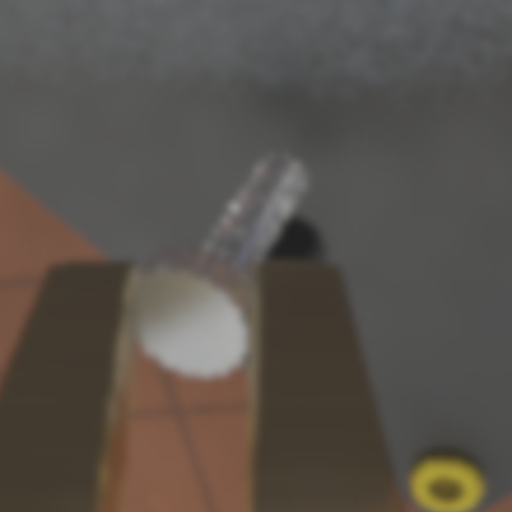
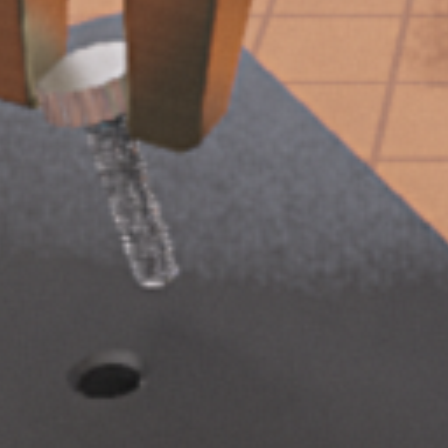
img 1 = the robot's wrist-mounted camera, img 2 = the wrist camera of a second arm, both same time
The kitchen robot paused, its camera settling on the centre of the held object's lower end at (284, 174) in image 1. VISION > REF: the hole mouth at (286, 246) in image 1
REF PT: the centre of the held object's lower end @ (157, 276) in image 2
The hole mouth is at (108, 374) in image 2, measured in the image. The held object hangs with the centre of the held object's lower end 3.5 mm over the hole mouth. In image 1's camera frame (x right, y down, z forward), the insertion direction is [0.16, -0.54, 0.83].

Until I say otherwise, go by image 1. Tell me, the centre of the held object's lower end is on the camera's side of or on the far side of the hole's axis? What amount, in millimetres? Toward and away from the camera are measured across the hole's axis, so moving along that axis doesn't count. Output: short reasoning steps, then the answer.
Image 1: leading end at (284, 174), hole at (286, 246)
Image 2: leading end at (157, 276), hole at (108, 374)
Let g be the gap along the axis, d the offset away from image 1's camera, and s the offset to the right in image 1
s ≈ -1.7 mm
In image 1 it looks -5.5 mm out along the axis: 0.64 g + 0.77 d + 0.01 s = -5.5
In image 2 it looks 7.7 mm out along the axis: 0.82 g - 0.42 d - 0.4 s = 7.7
Solving: g = 3.4 mm, d = -10.0 mm
Answer: 10.0 mm to the camera's side
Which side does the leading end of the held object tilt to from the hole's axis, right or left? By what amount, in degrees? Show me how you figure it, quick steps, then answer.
Leading end at (284, 174)
10 mm back along its center line: (236, 246)
If it were straight, that would be at (262, 252)
The difference has a component of 27.1 px left
At about 13.34 px/mm, that's 27.1 / 13.34 = 2.0 mm
Its tail end leans asin(2.0 / 10) = 12° that way, so its leading end points right
Answer: 12° right
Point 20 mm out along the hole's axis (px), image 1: (243, 411)
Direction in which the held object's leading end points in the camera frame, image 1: [0.36, -0.50, 0.79]
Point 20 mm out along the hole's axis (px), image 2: (74, 163)
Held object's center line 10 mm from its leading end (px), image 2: (123, 173)
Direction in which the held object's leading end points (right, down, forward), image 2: [0.26, 0.78, 0.57]
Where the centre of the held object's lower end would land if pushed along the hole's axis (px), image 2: (162, 310)
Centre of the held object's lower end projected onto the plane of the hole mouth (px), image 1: (291, 149)
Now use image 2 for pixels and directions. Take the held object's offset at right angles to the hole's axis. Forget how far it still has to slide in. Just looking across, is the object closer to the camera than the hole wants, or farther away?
farther away
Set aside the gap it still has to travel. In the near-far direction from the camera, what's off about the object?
It's too far from the camera.
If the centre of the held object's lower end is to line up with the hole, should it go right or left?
Left
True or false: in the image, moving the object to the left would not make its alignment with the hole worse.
True
